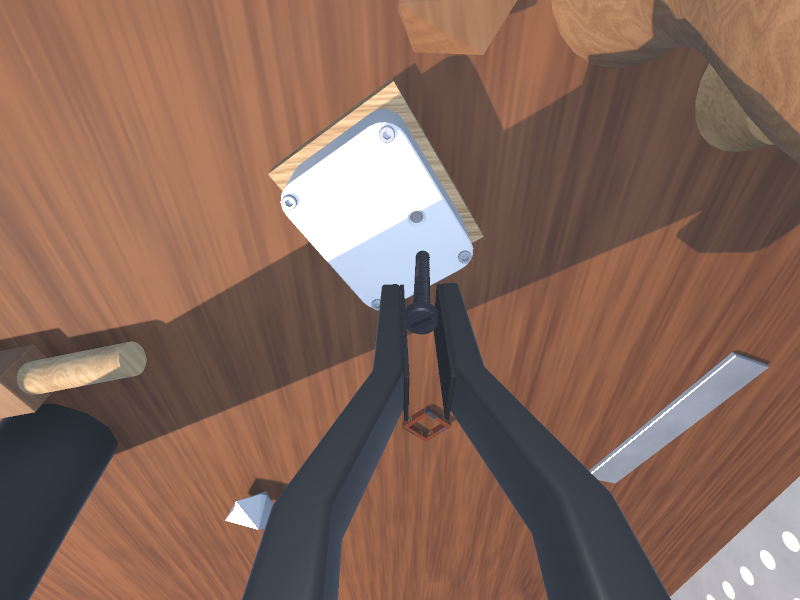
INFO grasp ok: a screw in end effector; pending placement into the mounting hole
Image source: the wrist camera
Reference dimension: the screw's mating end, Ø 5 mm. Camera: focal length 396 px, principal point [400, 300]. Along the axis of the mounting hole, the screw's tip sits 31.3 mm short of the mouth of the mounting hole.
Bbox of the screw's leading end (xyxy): [415, 250, 429, 262]

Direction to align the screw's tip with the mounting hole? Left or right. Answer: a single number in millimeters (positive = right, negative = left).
0.0
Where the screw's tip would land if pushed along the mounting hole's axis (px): [416, 218]
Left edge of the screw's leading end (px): [415, 257]
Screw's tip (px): [422, 256]

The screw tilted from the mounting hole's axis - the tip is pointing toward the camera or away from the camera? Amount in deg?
Away, 0.9 deg
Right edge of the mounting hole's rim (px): [423, 217]

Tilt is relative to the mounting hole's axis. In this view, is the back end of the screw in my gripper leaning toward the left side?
Yes

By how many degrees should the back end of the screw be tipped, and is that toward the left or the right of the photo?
5.1°, toward the right.
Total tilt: 5.2 deg
